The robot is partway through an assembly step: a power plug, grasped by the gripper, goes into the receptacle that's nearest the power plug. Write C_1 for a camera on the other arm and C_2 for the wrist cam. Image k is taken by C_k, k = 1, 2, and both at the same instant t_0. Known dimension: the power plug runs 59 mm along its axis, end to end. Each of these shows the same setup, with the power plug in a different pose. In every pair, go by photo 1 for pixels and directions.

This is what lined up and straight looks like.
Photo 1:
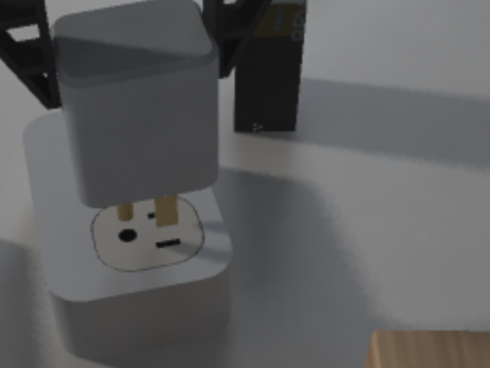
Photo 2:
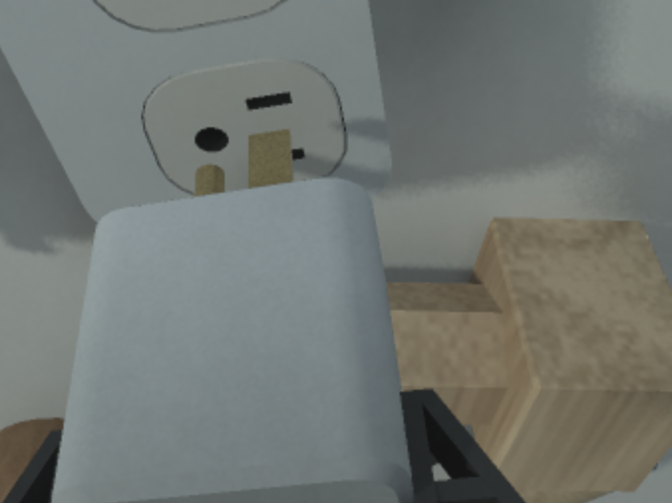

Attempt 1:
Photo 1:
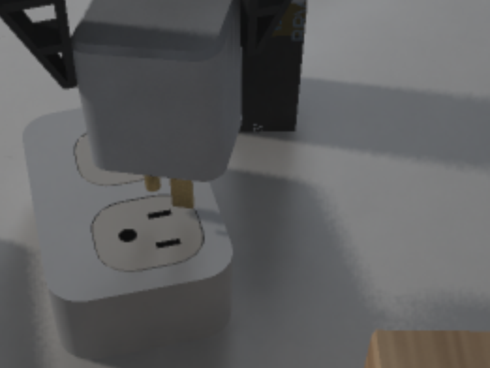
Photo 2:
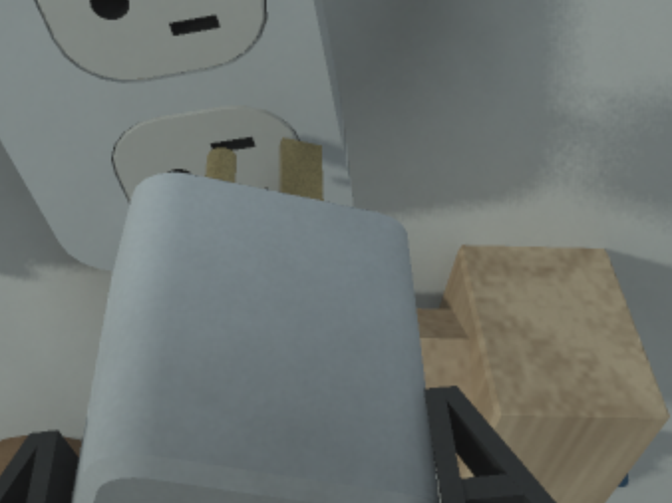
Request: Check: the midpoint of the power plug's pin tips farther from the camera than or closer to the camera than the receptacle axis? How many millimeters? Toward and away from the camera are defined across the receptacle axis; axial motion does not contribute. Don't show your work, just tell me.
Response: 10 mm farther
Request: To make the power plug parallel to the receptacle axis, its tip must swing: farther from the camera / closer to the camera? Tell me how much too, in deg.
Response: 1° closer
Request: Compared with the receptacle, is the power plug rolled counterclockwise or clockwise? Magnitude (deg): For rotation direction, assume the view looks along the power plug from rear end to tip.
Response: 27° clockwise
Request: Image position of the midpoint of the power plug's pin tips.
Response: [172, 189]
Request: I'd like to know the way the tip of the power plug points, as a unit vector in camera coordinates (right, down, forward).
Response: [0.13, 0.61, 0.78]
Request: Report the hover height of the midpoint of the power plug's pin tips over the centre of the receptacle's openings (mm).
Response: 7

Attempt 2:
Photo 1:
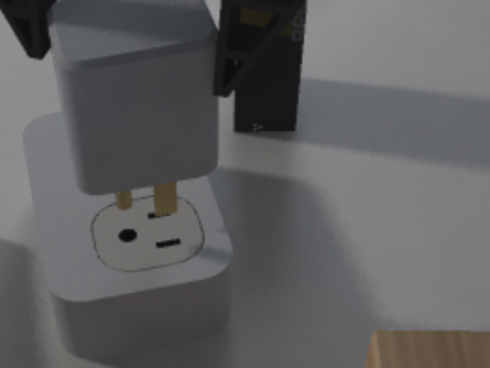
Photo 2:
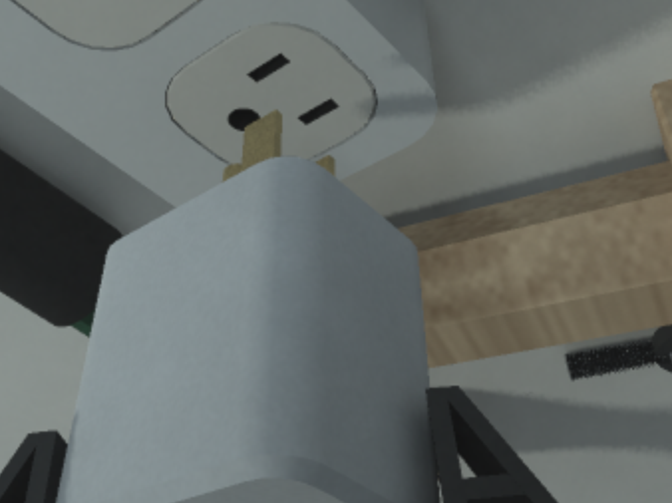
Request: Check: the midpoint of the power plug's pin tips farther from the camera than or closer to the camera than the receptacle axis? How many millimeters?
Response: 0 mm
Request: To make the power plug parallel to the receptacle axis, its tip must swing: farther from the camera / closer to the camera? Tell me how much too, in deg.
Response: 0°
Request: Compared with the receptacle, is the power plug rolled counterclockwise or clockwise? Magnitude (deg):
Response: 0°
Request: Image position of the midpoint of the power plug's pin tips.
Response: [144, 202]
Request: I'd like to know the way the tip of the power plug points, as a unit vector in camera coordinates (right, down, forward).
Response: [0.09, 0.63, 0.77]
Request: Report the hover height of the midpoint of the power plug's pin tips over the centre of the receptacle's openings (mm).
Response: 12

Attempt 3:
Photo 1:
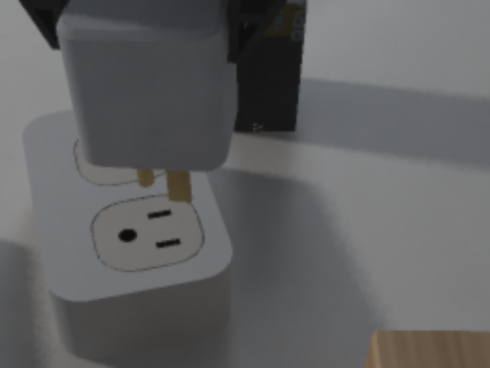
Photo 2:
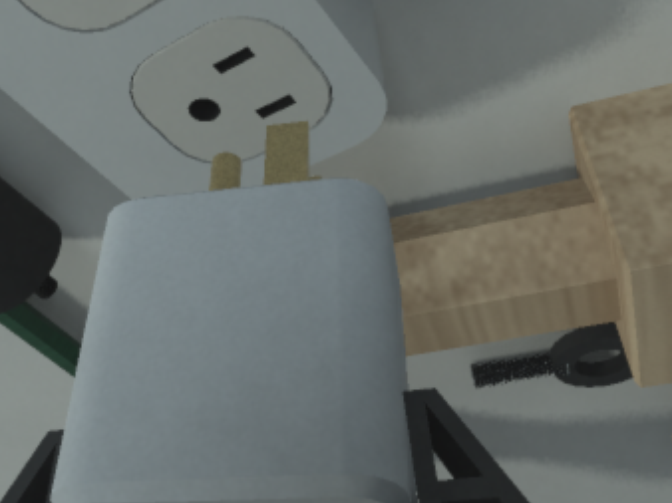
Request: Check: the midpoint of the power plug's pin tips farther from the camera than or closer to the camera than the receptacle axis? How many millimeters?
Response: 1 mm farther
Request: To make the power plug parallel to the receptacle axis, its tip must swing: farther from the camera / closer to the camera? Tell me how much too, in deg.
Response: 1° closer
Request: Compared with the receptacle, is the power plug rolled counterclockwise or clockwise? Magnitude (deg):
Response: 22° clockwise
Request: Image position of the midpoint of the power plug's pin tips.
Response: [166, 184]
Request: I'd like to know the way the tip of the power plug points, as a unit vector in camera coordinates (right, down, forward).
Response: [0.14, 0.61, 0.78]
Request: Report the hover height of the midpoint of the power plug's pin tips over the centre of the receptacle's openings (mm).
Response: 18

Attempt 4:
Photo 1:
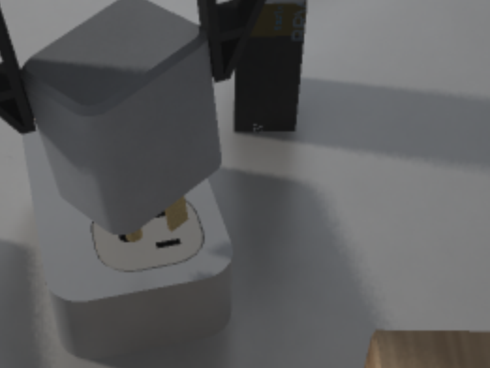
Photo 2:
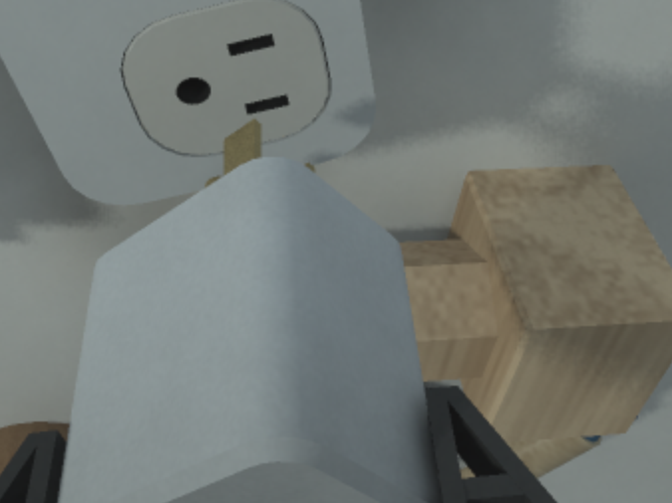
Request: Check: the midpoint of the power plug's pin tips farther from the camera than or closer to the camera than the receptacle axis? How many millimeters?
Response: 9 mm closer
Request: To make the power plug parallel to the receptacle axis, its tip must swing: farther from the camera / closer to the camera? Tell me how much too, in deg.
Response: 1° closer
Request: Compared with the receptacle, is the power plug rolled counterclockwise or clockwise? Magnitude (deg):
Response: 30° counterclockwise
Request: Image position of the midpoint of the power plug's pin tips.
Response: [150, 225]
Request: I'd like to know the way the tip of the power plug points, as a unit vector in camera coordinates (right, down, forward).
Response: [0.19, 0.60, 0.78]
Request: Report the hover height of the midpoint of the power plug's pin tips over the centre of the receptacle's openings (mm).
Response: 11
